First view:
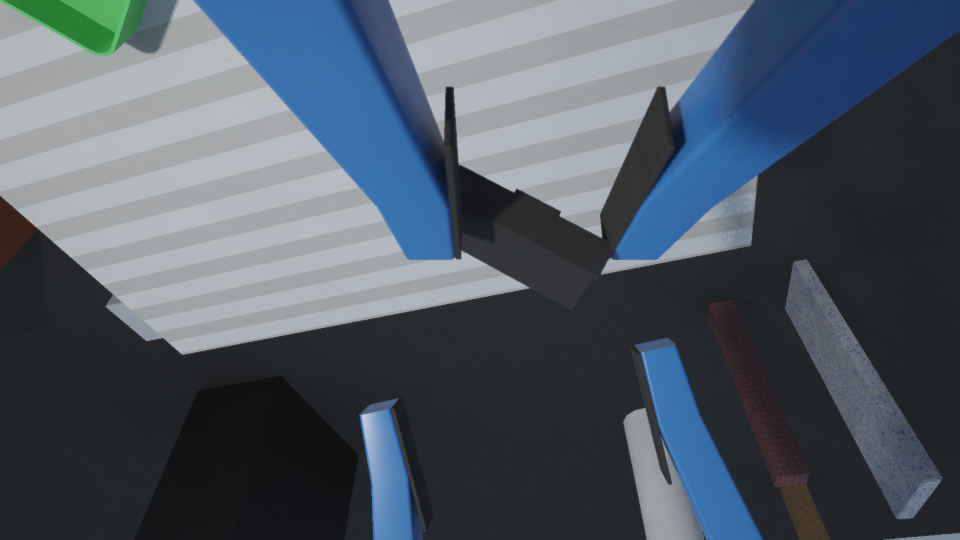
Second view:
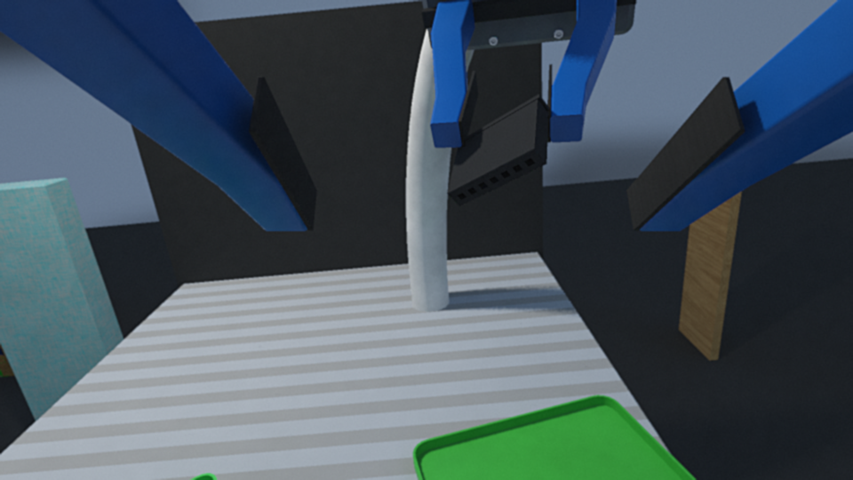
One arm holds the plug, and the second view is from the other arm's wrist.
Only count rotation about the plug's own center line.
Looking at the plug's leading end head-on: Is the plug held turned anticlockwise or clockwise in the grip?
Anticlockwise
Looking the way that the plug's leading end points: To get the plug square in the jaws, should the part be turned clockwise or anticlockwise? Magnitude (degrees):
30.1° anticlockwise
